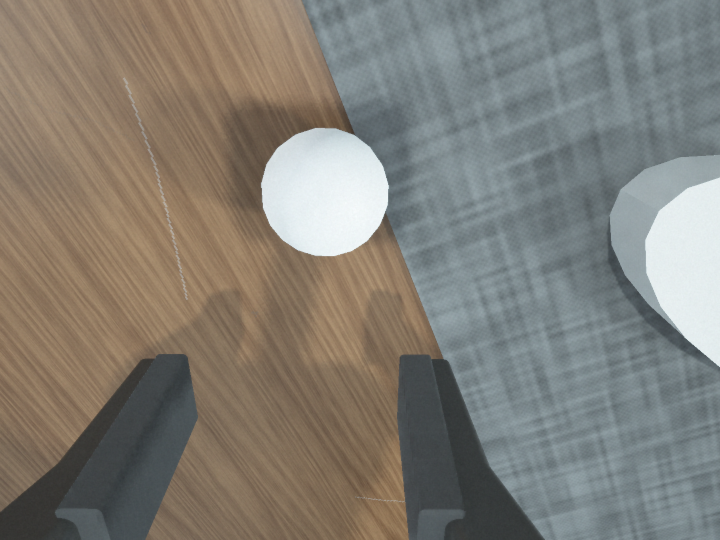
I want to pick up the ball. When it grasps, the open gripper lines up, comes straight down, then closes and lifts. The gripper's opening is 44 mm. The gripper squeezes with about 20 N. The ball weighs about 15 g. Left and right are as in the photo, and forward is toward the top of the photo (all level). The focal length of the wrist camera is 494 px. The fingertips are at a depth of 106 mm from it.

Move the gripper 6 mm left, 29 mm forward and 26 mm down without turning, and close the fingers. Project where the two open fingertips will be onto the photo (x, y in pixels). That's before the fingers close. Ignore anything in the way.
(186, 218) and (371, 219)

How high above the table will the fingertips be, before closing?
45 mm

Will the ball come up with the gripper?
No.

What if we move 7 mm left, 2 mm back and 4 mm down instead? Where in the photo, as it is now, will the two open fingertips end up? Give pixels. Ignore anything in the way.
(170, 383) and (367, 383)

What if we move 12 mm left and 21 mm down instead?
(170, 334) and (343, 334)

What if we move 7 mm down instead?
(202, 368) and (396, 368)

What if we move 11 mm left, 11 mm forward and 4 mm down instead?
(140, 334) and (347, 335)

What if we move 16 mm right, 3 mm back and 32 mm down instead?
(288, 321) and (447, 322)

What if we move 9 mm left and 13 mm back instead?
(161, 434) and (355, 435)
